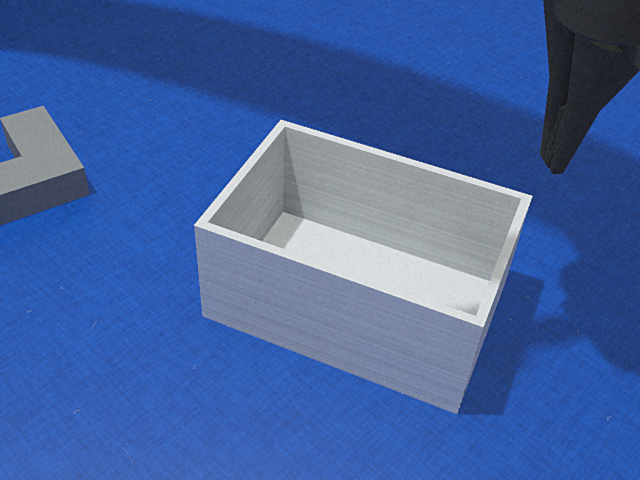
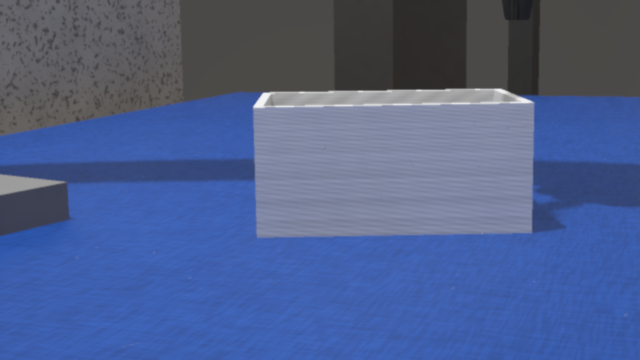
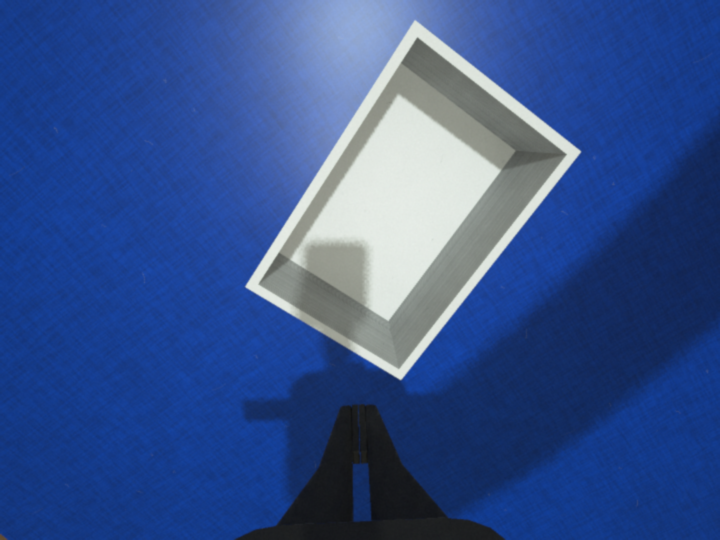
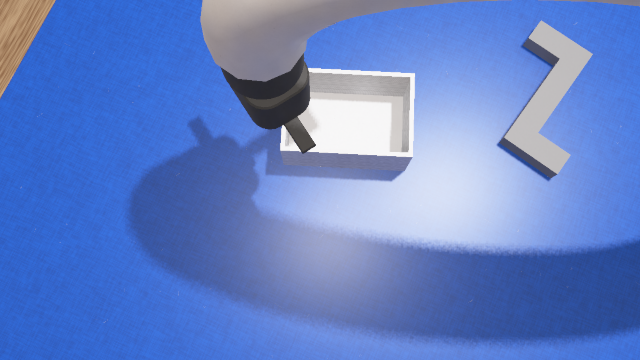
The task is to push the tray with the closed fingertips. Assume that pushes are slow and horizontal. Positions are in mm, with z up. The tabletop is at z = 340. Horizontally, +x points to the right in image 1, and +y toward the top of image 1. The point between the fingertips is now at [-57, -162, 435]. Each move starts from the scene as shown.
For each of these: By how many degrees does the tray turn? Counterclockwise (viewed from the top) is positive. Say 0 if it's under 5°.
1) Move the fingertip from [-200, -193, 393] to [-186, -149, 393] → -16
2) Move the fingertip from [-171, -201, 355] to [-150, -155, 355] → -27
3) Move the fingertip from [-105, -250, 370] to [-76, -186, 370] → 25
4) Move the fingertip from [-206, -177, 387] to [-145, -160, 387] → -19
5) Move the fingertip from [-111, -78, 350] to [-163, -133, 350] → 39
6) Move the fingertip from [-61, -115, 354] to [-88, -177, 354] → -40
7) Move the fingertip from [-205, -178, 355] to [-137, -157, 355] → -9
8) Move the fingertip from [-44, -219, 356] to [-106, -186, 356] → -9
